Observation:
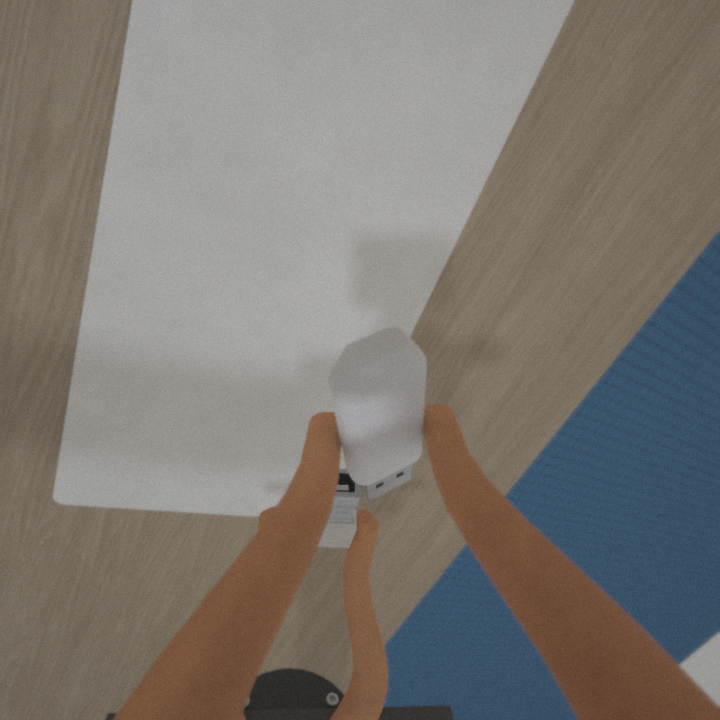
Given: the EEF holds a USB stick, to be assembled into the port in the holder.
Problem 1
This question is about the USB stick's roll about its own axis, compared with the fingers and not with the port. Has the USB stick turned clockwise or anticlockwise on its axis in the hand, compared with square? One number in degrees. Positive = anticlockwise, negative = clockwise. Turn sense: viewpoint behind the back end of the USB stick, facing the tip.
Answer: 25
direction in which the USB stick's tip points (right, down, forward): [0.07, 0.63, 0.78]
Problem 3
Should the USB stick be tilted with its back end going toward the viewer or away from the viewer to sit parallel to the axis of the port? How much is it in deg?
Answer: away, 8°
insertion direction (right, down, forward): [-0.18, 0.67, 0.72]
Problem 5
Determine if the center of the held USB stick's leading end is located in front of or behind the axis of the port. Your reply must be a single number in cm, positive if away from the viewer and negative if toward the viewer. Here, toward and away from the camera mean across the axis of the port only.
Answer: 0.40
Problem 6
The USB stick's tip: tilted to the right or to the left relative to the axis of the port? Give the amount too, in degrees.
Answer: right, 13°
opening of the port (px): [329, 481]
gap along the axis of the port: 0.17 cm
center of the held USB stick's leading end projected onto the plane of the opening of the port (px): [384, 486]
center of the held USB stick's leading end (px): [385, 482]
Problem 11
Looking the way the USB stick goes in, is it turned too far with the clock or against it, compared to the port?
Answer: Against it
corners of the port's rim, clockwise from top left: [303, 470], [354, 473], [355, 492], [302, 489]
